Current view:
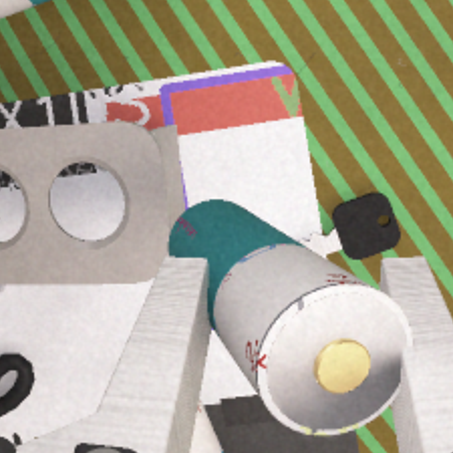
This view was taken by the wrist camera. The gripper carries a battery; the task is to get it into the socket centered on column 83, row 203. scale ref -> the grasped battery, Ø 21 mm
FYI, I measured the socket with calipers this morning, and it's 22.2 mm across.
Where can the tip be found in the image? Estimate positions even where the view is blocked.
(215, 245)
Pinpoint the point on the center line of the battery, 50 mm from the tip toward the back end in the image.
(288, 316)
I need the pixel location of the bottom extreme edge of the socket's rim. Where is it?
(85, 242)
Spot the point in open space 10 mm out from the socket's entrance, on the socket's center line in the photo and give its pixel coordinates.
(72, 209)
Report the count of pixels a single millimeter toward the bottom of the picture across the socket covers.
3.6
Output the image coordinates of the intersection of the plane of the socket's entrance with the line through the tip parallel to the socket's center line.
(228, 219)
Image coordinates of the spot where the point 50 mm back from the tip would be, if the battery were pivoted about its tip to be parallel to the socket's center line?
(177, 321)
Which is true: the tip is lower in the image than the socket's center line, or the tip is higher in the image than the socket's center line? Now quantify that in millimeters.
Lower, 2.8 mm
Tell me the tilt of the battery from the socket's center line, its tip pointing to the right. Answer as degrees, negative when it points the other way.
-19.1
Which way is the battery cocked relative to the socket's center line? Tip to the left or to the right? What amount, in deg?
Left, 19.1°
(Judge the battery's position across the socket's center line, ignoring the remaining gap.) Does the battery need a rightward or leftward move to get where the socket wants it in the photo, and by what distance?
Leftward, 39.6 mm
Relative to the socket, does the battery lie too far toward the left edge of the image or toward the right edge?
It lies too far toward the right edge.
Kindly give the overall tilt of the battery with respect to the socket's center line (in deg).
19.1°
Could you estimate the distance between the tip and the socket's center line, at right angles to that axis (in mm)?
39.7 mm
